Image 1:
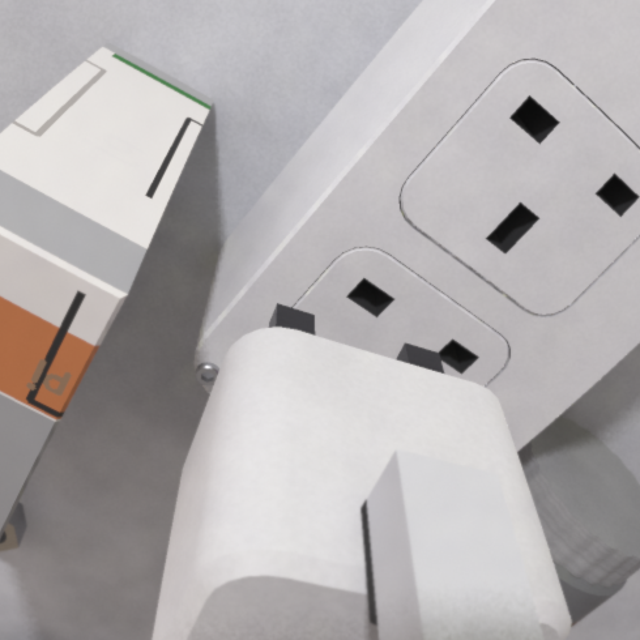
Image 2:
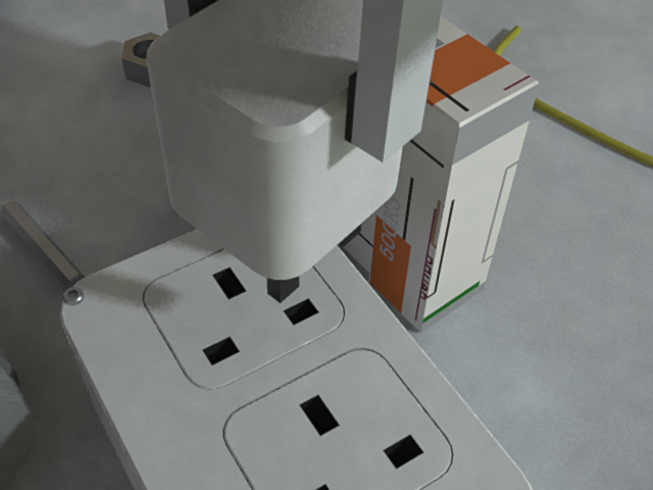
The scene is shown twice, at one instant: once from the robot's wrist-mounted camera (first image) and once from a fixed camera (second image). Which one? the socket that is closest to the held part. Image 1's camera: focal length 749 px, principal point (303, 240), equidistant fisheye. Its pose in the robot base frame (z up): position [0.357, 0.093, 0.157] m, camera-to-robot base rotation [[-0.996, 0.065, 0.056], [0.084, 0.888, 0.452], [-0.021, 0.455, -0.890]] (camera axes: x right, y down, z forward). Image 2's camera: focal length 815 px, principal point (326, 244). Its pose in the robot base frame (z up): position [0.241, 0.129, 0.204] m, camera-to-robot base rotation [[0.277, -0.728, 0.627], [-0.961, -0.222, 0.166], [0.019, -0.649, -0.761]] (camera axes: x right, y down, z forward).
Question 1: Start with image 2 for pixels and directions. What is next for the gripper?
Turn the held part 17 degrees clockwise, as seen from its back end. Move the held part 11 mm left and 5 mm toward the camera. Then slide it straight in.
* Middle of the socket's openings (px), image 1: (382, 360)
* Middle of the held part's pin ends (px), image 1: (334, 381)
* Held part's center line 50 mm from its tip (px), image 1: (348, 627)
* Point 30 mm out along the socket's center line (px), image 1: (394, 470)
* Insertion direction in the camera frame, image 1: [0.02, -0.46, 0.89]
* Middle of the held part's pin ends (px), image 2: (285, 241)
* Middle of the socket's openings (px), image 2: (243, 303)
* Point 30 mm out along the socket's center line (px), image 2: (235, 222)
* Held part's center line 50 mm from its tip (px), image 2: (284, 75)
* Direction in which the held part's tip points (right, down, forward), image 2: [-0.04, 0.63, 0.78]
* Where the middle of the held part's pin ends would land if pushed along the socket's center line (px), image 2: (286, 283)
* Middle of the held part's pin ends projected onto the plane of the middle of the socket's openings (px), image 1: (333, 327)
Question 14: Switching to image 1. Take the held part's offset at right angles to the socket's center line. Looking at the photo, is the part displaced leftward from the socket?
Yes
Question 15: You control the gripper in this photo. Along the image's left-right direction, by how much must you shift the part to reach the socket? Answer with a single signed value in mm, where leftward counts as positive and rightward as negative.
-9 mm
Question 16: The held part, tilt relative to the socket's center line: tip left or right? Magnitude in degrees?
Left, 1 degree
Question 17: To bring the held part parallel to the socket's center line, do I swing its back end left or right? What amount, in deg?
Left, 1 degree
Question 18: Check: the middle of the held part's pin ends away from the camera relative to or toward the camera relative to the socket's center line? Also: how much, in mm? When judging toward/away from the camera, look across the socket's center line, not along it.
Toward, 9 mm
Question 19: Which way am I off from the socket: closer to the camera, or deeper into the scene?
Closer to the camera.
